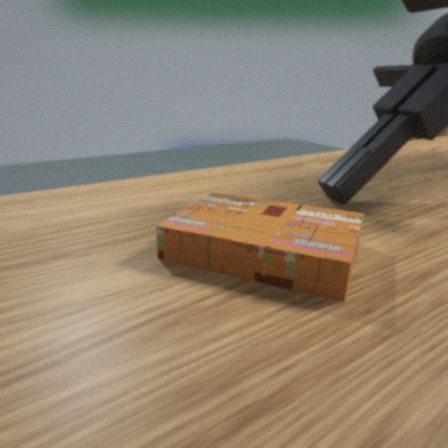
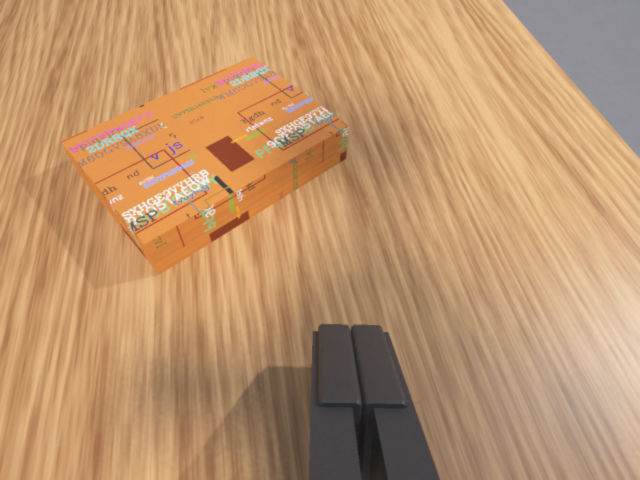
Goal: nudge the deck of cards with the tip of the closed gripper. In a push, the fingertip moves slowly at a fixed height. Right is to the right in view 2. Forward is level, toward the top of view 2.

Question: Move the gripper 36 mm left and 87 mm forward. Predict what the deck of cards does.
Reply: It slides, and turns counterclockwise by about 20° (seen from above).
